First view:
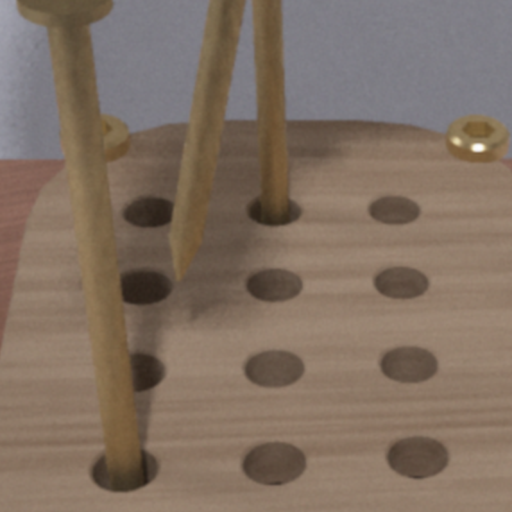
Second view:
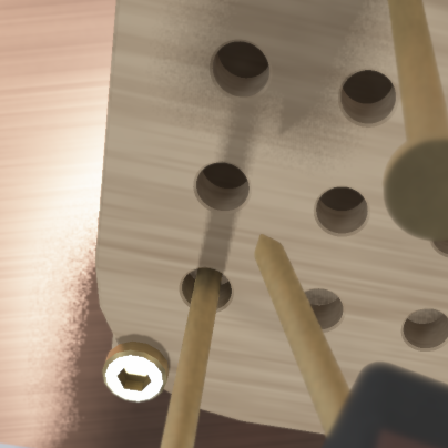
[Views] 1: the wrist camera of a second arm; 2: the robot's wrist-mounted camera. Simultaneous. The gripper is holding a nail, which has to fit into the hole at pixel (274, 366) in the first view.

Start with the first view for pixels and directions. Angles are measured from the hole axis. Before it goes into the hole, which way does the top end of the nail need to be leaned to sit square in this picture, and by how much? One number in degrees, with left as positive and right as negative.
12°
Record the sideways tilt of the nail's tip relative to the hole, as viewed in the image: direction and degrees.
Left, 12°
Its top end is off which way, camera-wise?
Away from the camera.
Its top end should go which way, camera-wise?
Toward the camera.
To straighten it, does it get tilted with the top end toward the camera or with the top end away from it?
Top toward
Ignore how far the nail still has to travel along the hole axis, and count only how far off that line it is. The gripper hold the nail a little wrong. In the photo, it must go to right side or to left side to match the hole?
Right side
